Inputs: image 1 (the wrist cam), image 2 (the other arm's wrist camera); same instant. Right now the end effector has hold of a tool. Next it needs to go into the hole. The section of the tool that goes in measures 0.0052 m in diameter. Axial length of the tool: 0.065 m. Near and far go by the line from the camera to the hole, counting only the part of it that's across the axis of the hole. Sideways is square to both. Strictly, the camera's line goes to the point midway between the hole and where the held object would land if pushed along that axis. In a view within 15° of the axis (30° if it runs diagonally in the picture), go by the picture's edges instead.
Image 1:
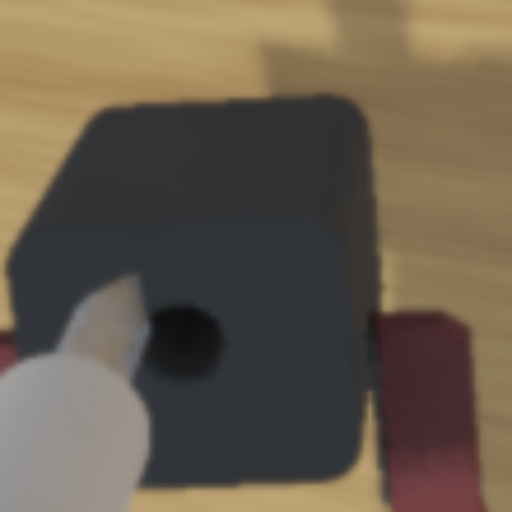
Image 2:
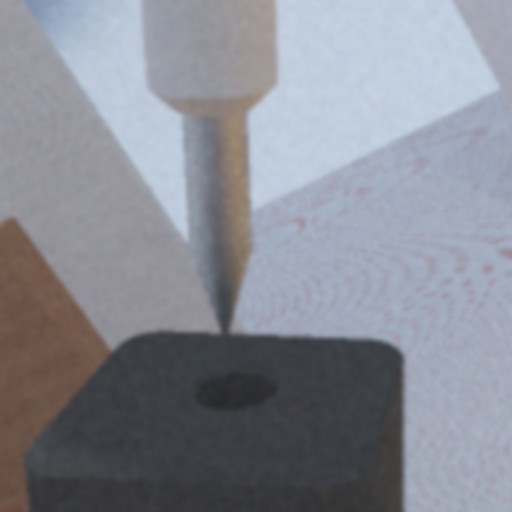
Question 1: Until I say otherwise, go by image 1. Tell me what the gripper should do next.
Move the tool 5.2 mm right and 4.6 mm farther from the camera. Then guide it straight in.

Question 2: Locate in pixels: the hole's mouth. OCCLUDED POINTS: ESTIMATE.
(181, 344)

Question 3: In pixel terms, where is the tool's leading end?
(132, 278)

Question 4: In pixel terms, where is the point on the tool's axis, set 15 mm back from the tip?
(89, 375)

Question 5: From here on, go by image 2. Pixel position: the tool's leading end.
(225, 331)

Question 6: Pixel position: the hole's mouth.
(235, 386)

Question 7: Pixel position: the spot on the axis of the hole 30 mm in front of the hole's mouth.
(218, 23)

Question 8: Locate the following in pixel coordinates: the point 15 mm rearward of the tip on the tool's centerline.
(217, 166)

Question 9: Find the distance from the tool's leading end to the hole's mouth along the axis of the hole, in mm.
1.7

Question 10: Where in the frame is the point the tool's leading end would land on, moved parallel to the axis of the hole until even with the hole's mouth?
(226, 348)

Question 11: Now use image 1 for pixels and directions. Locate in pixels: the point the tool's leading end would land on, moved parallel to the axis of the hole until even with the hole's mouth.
(136, 268)
